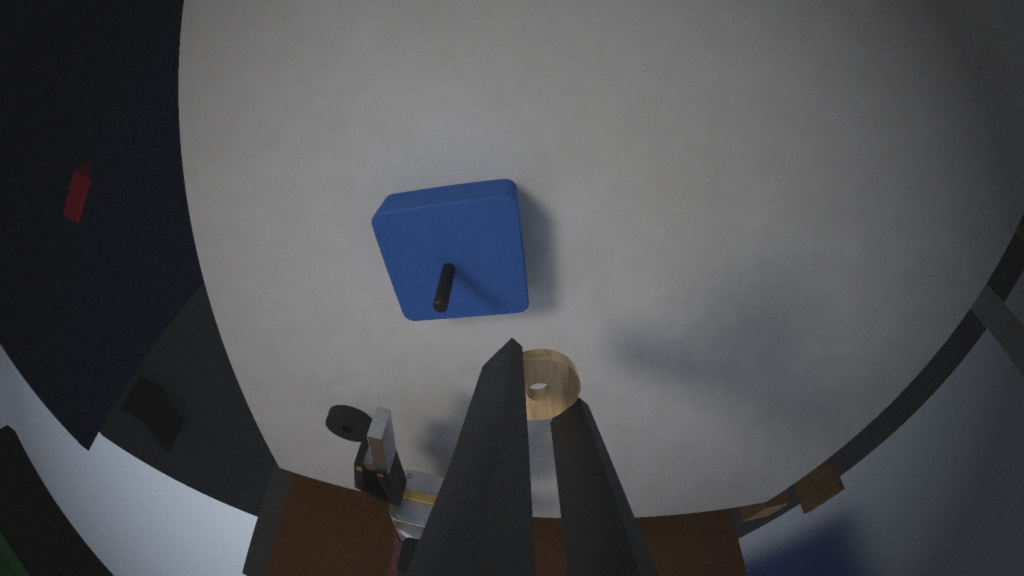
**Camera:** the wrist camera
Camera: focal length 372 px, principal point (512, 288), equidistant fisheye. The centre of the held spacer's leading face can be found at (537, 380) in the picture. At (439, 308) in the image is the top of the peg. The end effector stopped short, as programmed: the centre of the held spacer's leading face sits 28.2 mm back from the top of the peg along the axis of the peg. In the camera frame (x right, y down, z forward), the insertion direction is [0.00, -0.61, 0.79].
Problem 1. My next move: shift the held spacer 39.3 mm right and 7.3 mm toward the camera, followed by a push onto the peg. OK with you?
Not yet. That move goes the wrong way. Swing the held spacer's tail end 10° away from the camera, pivoting on its leading end. Shift the held spacer 39.3 mm left and 7.3 mm toward the camera. Then slide it straight on.
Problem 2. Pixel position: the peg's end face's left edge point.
(434, 307)
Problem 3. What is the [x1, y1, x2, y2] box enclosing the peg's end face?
[434, 303, 445, 312]
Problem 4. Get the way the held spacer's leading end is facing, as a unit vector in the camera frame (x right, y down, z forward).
[-0.04, -0.46, 0.89]
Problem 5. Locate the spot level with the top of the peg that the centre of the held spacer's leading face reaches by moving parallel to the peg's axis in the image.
(533, 327)
